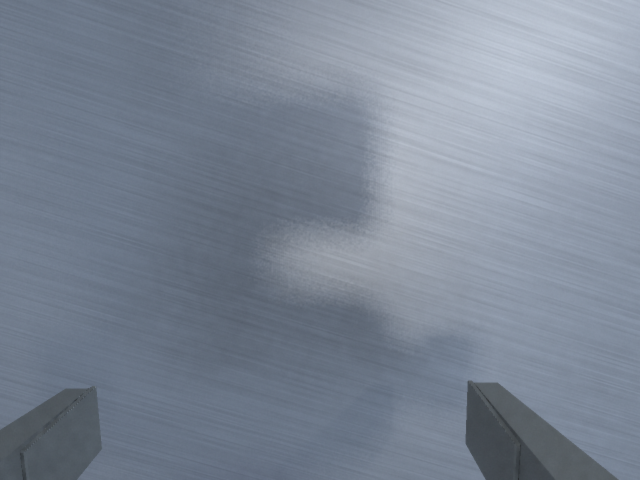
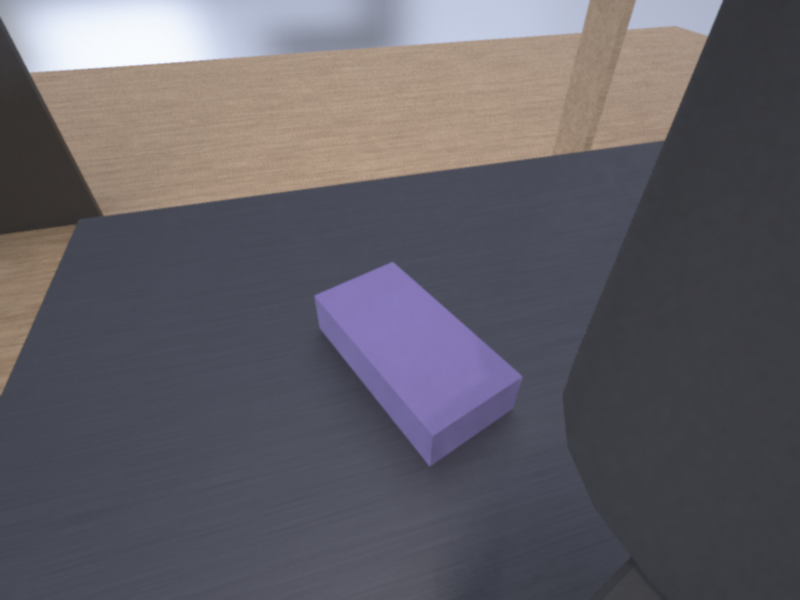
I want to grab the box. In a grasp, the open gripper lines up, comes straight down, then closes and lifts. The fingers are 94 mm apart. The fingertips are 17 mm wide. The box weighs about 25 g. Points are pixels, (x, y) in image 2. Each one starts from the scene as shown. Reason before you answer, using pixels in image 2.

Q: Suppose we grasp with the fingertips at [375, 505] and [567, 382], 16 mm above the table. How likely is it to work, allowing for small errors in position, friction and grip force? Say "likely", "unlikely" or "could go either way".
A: Way in: clear.
The fingers overlap it by 7 mm from their tips.
They meet a corner or a slope.
That's too steep for friction to hold.
Answer: unlikely

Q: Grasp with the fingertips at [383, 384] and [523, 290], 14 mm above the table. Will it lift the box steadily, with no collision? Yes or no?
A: Way in: a finger hits the box at [369, 360].
Answer: No

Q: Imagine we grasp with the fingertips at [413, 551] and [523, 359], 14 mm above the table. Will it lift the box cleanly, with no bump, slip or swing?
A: Way in: clear.
The fingers overlap it by 9 mm from their tips.
They meet a corner or a slope.
That's too steep for friction to hold.
Answer: No

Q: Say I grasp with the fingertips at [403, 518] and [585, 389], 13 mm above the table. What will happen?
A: Way in: clear.
Between the pads: nothing. They close 6 mm to the side of it.
Answer: The fingers miss it, and close on air.

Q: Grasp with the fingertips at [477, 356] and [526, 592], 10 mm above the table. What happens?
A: Way in: a finger hits the box at [461, 337].
Answer: A finger hits the box on the way in.

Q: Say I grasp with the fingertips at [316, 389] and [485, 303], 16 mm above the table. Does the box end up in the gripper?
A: Way in: clear.
The fingers overlap it by 7 mm from their tips.
Width at the pads: 46 mm
Once gripped, the pads press on it head-on.
Weight: about 25 g
Center of mass: [408, 349], 0 mm horizontally from the middle of where it's gripped
The pads can hold that.
Answer: Yes.
